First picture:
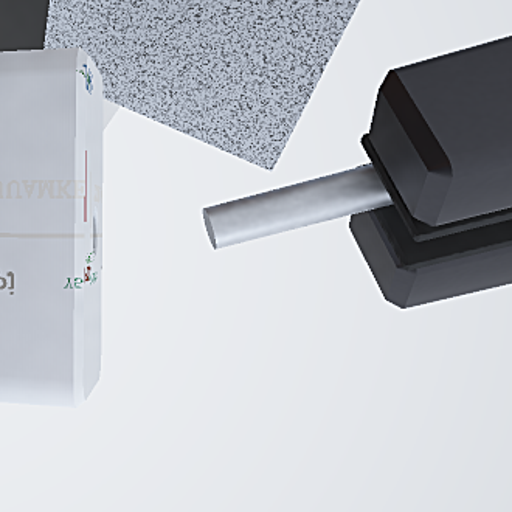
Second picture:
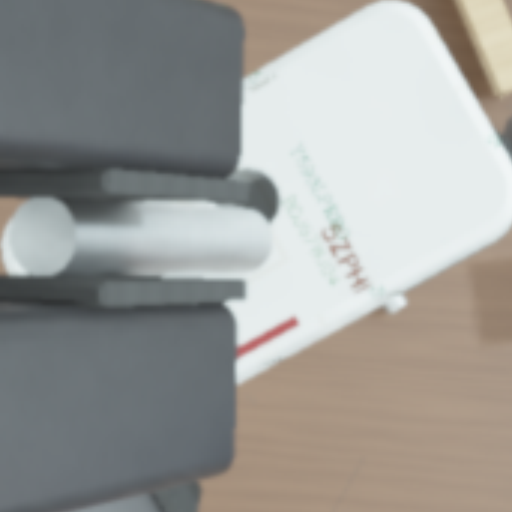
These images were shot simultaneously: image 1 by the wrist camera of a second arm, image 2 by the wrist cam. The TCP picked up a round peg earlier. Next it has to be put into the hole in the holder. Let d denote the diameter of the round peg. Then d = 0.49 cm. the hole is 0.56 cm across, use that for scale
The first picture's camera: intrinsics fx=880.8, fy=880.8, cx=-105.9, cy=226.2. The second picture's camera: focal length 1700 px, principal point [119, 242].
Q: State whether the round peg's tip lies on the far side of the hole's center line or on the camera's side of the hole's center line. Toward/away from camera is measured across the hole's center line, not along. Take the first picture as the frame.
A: camera's side
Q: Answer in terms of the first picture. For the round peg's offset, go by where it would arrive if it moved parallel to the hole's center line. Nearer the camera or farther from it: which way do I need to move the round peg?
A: Farther from it.
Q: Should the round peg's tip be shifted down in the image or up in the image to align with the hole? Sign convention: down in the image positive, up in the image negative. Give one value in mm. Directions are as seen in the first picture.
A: +0.4
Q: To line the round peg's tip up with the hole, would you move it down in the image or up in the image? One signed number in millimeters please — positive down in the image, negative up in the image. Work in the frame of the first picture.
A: +0.4
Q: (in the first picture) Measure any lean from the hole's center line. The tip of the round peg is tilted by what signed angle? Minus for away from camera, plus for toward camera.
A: +7.8°
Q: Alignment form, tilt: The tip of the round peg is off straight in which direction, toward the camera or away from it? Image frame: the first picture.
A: The tip is off straight by 7.8° toward the camera.
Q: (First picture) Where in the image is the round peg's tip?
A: [209, 228]
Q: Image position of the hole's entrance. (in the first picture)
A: [95, 230]
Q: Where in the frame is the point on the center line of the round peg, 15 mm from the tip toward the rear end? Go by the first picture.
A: [346, 192]
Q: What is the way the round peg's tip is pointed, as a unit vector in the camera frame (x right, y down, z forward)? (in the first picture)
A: [-0.95, 0.26, 0.19]
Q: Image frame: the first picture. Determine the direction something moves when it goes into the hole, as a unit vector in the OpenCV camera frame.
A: [-0.95, -0.01, 0.32]
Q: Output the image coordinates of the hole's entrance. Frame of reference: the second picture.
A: [246, 201]
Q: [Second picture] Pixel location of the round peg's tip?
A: [243, 241]
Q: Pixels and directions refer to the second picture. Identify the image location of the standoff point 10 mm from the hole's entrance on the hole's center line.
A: [227, 194]
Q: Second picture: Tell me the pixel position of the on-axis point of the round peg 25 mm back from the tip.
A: [68, 237]
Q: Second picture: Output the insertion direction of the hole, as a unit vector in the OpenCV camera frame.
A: [0.21, 0.03, 0.98]
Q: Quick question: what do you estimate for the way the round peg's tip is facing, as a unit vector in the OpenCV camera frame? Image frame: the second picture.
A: [0.50, 0.01, 0.87]
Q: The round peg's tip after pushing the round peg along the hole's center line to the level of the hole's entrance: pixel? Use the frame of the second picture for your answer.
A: [266, 246]
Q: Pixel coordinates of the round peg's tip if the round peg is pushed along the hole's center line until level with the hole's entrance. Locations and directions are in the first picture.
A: [91, 227]
